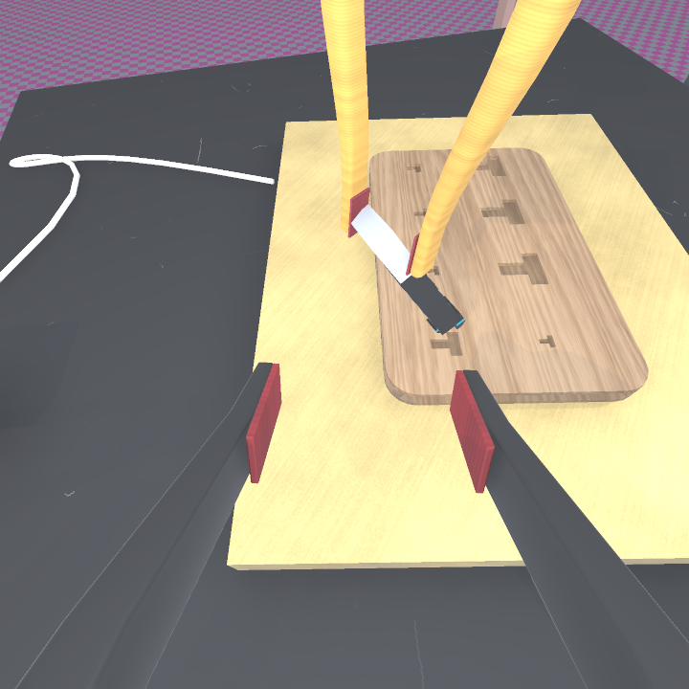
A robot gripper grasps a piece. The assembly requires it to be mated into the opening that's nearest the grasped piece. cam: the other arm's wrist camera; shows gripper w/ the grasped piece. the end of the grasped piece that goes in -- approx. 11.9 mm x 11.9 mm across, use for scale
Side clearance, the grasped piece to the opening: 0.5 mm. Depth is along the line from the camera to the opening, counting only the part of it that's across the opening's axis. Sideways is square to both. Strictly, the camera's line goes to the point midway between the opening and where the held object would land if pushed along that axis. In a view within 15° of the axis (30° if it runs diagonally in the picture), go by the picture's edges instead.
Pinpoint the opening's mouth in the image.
[445, 343]

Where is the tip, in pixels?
[450, 326]

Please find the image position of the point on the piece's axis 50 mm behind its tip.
[391, 252]

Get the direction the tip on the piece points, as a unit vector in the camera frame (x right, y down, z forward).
[0.57, 0.47, 0.67]

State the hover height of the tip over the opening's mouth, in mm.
12.8 mm

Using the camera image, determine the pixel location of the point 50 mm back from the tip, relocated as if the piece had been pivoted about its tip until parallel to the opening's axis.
[480, 232]

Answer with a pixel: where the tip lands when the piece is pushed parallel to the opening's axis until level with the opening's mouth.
[445, 343]

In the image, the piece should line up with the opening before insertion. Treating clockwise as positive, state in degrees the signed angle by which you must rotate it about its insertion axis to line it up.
+22°

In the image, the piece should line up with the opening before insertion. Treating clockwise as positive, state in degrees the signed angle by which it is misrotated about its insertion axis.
-22°

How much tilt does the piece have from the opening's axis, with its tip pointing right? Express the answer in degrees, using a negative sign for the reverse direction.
+31

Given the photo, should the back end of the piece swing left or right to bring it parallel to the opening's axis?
Right

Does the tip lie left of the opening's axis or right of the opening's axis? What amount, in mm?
Left, 0.2 mm
